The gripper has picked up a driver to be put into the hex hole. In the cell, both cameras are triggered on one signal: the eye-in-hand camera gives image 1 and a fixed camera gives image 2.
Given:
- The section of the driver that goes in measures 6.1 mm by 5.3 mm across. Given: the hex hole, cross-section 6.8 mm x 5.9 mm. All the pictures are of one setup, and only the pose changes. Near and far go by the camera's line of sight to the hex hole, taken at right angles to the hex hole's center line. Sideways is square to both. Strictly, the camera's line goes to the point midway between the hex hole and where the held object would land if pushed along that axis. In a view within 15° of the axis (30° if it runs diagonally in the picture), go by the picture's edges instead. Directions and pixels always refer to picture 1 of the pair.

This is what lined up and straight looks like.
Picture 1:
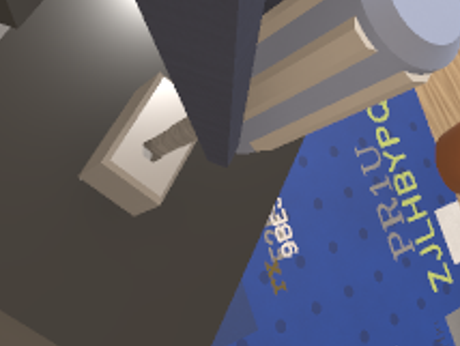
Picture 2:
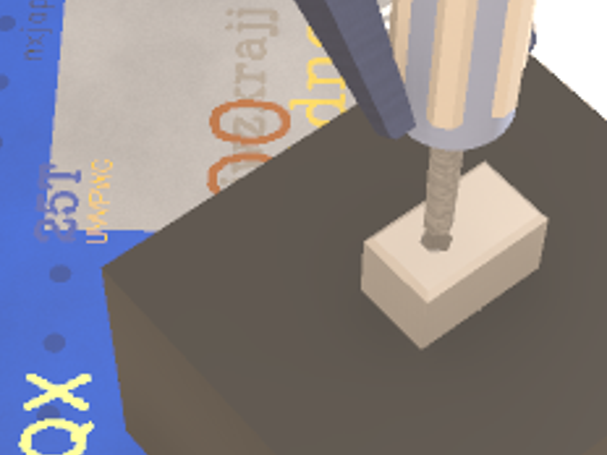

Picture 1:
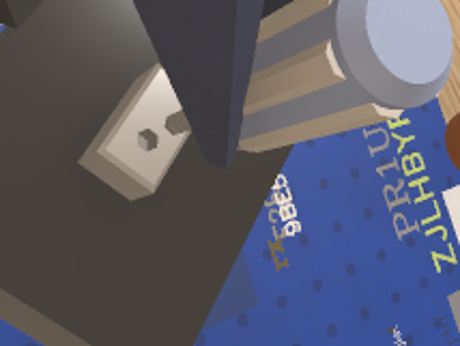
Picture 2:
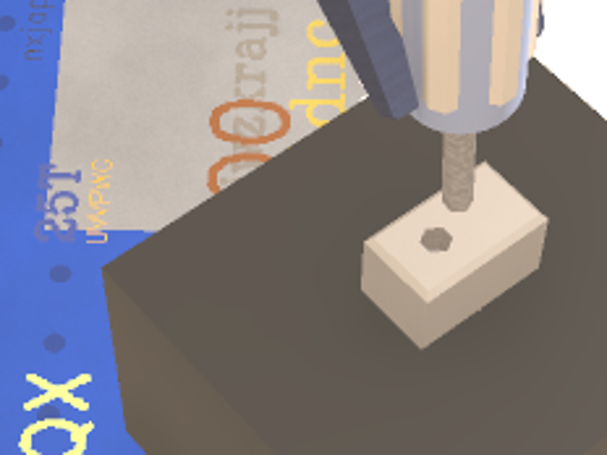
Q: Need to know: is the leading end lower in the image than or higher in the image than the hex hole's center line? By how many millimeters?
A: Higher, 0.4 mm
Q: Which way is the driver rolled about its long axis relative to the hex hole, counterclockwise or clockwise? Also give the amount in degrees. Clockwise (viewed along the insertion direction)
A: Clockwise, 9°
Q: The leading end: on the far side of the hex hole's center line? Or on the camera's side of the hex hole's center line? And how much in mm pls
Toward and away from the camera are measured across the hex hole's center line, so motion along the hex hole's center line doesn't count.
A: Far side, 3.6 mm
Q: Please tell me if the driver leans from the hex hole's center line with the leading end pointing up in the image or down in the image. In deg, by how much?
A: Up, 2°
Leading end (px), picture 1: (174, 124)
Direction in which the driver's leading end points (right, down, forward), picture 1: [-0.48, 0.19, 0.86]
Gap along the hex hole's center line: 10.9 mm

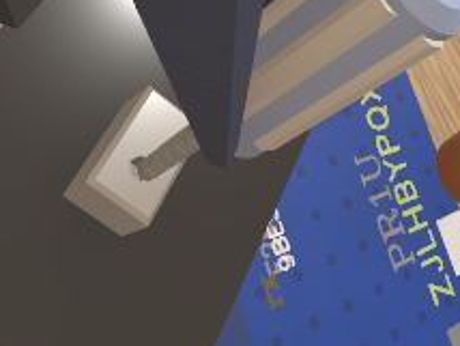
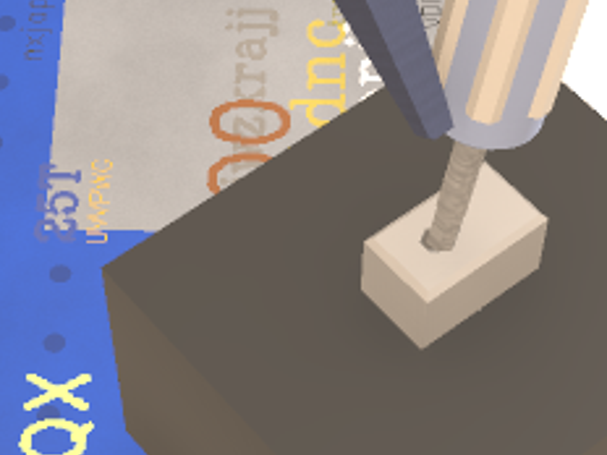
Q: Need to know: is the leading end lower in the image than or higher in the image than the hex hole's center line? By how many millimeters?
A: Lower, 1.3 mm
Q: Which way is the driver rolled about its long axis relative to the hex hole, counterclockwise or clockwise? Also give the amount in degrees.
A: 0°
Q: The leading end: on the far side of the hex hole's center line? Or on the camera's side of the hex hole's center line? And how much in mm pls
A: Far side, 0.6 mm
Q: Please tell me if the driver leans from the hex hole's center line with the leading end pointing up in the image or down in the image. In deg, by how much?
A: Down, 5°
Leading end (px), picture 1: (145, 171)
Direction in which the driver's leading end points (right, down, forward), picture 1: [-0.61, 0.44, 0.66]
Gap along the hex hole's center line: 0.6 mm

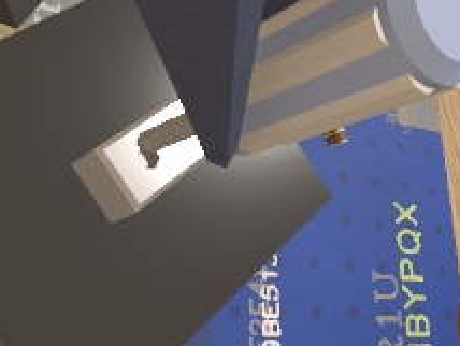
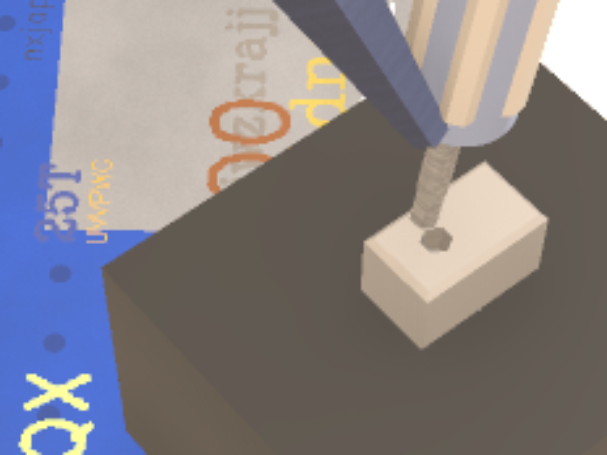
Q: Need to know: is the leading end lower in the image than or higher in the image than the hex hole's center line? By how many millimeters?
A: Higher, 3.6 mm
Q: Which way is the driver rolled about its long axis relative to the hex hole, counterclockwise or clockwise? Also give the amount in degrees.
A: Counterclockwise, 2°
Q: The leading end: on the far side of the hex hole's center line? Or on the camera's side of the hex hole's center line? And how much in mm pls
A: Camera's side, 0.7 mm
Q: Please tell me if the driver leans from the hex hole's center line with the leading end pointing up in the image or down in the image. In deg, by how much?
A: Up, 4°
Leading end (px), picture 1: (145, 143)
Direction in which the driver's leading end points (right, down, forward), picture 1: [-0.63, 0.28, 0.73]
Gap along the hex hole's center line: 3.7 mm

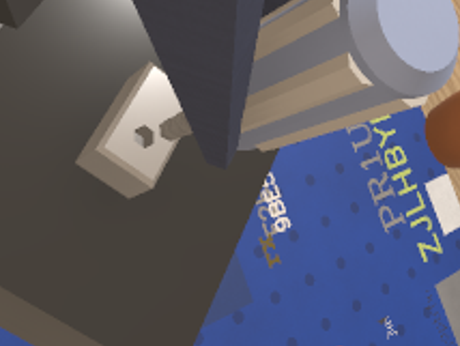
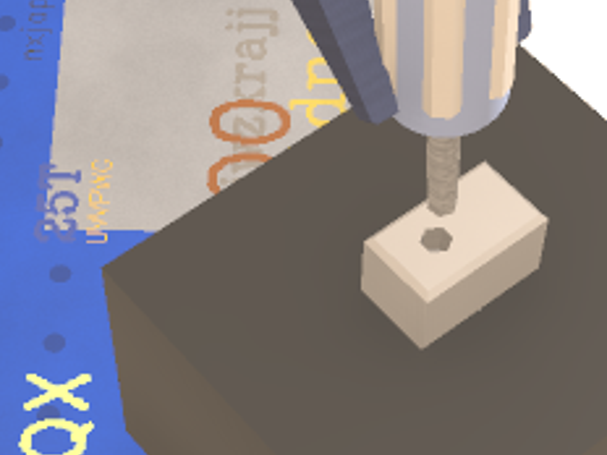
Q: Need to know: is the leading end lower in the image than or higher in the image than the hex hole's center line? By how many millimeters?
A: Lower, 1.8 mm
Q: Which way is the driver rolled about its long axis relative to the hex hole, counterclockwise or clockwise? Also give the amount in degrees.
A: Counterclockwise, 7°
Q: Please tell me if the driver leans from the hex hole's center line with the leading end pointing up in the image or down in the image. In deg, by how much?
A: Up, 2°
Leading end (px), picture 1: (168, 130)
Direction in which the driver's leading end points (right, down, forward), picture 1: [-0.51, 0.23, 0.83]
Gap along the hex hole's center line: 13.6 mm

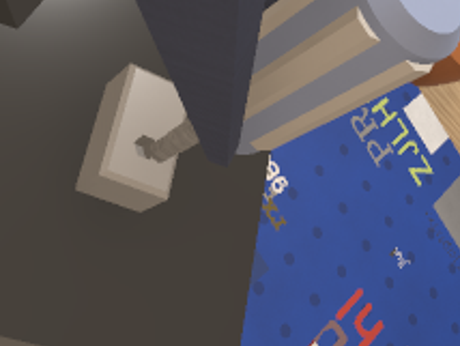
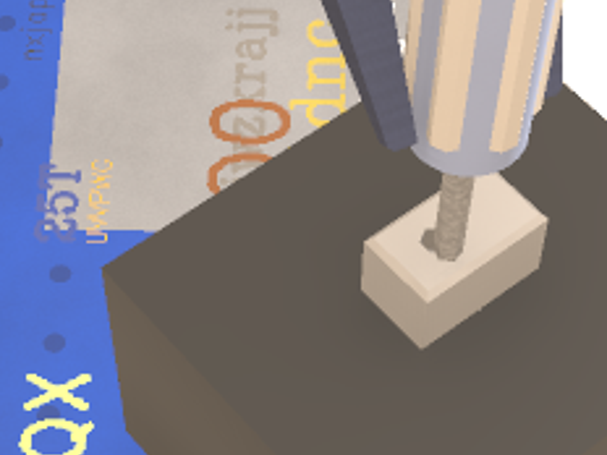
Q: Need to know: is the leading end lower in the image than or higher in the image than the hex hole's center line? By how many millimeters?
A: Lower, 2.9 mm
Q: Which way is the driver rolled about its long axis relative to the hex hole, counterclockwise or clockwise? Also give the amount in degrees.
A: Clockwise, 16°
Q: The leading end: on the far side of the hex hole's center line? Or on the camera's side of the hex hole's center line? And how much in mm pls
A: Far side, 2.2 mm
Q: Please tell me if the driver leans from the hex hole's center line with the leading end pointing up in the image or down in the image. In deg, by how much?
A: Down, 1°
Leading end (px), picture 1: (158, 152)
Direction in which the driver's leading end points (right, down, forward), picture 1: [-0.56, 0.35, 0.75]
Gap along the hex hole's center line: 0.2 mm
